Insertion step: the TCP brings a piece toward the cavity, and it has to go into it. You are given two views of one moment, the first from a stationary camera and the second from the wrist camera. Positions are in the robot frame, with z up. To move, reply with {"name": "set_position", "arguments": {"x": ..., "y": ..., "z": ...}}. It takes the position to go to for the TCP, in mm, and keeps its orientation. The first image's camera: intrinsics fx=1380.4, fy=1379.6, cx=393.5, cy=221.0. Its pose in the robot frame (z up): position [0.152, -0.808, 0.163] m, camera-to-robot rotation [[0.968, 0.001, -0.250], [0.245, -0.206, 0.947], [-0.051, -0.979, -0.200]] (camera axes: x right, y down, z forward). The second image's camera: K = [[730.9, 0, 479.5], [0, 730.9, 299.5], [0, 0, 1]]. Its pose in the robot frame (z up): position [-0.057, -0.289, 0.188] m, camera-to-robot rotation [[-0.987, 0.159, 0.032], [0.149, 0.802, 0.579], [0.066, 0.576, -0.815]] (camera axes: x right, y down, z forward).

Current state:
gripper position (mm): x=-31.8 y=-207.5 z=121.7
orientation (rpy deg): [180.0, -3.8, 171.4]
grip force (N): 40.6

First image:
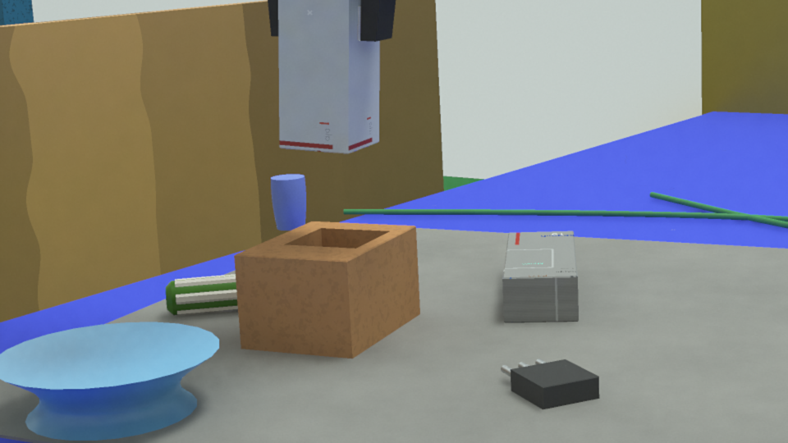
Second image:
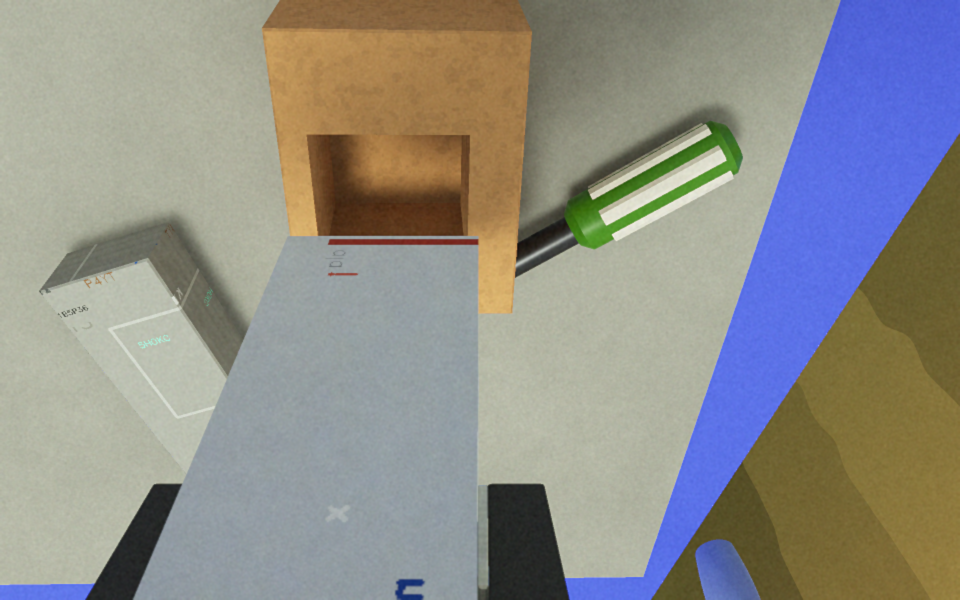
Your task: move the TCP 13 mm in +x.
{"name": "set_position", "arguments": {"x": -18.8, "y": -207.5, "z": 121.7}}
